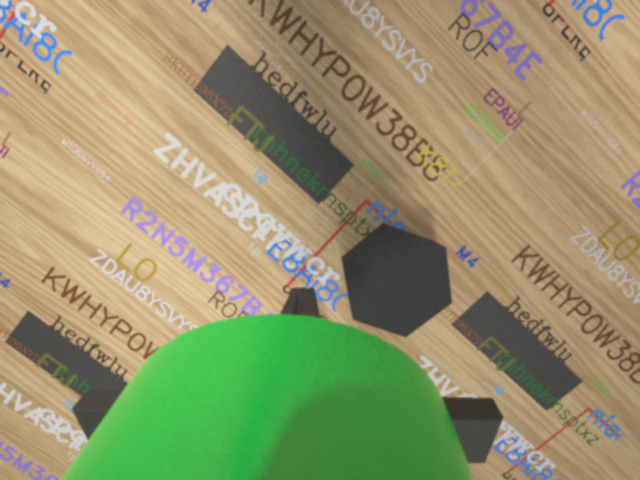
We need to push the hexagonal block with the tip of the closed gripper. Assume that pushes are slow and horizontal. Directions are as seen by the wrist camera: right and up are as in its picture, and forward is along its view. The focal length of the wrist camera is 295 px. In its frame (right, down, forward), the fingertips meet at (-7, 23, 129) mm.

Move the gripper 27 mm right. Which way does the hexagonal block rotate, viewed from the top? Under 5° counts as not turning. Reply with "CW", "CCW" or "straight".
CCW
